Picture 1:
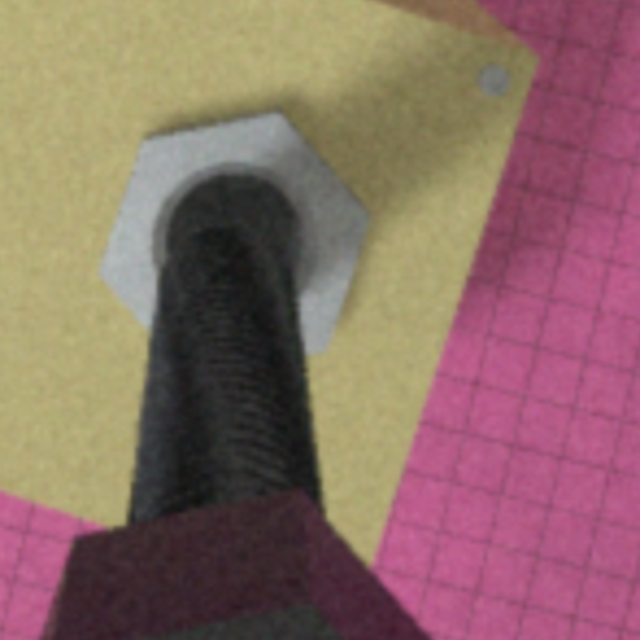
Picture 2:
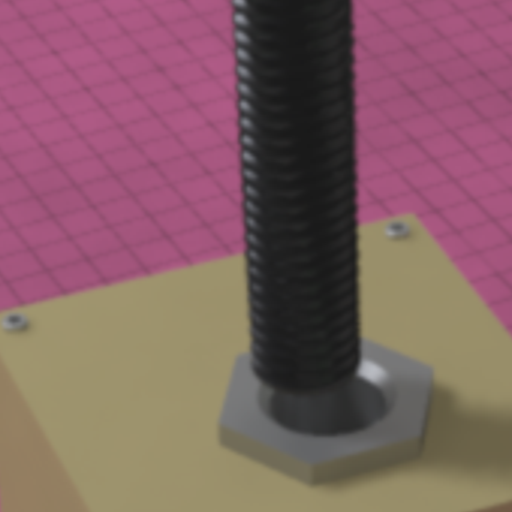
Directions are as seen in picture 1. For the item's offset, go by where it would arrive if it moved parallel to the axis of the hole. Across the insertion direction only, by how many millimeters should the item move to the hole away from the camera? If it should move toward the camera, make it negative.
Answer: -3.5 mm

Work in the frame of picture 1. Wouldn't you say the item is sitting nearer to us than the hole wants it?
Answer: No

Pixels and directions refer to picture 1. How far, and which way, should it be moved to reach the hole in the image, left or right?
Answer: 1.2 mm right
